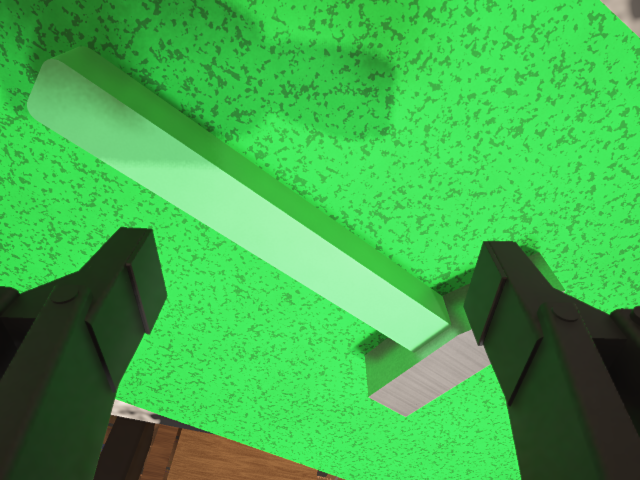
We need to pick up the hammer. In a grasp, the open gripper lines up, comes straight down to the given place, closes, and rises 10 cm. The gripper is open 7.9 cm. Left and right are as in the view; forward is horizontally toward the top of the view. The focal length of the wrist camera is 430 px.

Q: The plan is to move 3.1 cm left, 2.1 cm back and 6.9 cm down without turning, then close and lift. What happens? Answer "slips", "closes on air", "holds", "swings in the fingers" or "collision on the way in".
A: swings in the fingers

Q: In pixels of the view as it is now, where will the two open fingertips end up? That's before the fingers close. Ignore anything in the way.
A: (150, 200) and (340, 207)
